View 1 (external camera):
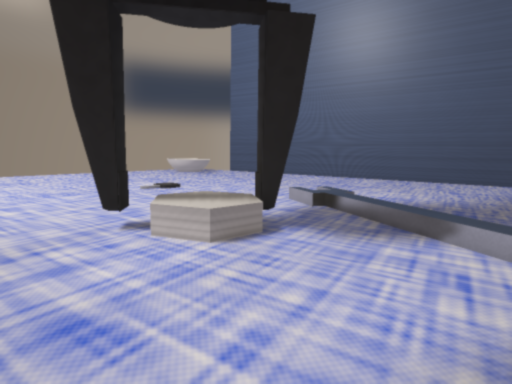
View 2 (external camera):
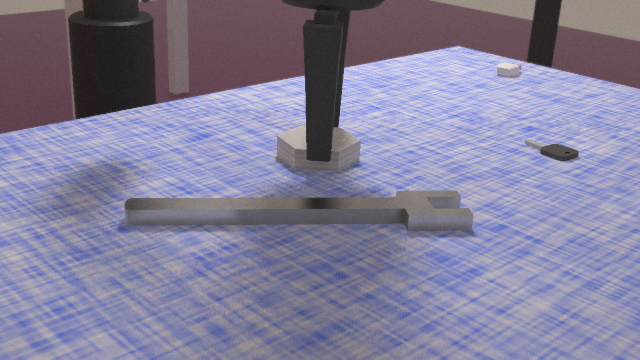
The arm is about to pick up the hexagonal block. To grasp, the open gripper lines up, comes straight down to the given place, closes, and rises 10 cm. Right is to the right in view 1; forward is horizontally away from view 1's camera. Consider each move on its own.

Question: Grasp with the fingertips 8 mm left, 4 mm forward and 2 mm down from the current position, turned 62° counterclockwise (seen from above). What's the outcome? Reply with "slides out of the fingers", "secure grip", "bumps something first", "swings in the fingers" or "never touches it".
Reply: secure grip

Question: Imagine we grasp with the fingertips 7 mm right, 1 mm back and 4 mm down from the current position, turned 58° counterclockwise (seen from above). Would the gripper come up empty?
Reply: No.

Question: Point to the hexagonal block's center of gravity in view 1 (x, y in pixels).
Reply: (207, 212)

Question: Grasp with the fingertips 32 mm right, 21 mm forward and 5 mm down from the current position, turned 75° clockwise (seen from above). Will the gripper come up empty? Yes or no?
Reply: Yes

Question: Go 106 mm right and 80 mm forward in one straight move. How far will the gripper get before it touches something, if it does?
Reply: About 16 mm

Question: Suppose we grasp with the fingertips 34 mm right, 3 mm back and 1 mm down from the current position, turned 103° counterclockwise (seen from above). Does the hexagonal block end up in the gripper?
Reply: No.

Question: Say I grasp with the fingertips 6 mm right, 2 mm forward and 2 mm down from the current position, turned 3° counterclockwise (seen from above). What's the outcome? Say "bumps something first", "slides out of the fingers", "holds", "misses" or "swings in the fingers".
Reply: holds

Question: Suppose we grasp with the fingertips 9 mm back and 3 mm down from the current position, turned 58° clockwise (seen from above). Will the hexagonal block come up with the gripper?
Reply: Yes.

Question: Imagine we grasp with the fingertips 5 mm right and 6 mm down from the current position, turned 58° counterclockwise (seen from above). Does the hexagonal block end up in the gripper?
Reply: Yes

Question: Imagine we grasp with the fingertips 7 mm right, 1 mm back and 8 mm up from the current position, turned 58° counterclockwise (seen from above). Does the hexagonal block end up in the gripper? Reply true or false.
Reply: false

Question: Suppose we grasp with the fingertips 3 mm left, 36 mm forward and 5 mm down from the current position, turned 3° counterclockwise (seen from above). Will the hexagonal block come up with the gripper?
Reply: No.

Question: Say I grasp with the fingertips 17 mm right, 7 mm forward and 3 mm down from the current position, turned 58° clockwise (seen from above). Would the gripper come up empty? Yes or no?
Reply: No
